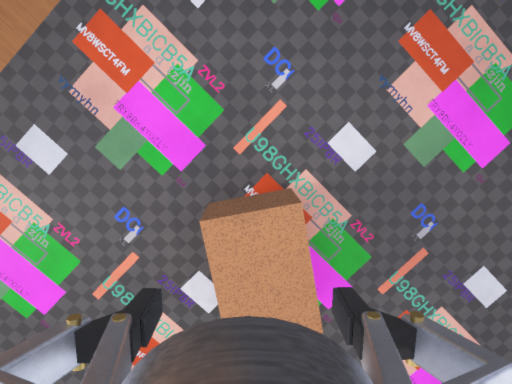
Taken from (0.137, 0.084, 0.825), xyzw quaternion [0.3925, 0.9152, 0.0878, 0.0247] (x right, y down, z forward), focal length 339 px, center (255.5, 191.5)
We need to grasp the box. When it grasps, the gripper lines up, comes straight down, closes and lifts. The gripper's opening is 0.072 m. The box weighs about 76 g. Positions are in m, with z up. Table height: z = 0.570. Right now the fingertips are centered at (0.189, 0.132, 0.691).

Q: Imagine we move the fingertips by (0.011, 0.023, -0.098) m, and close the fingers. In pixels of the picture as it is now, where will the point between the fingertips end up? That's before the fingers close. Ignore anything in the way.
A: (260, 262)

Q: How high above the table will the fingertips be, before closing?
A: 0.023 m

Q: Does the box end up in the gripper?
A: Yes.
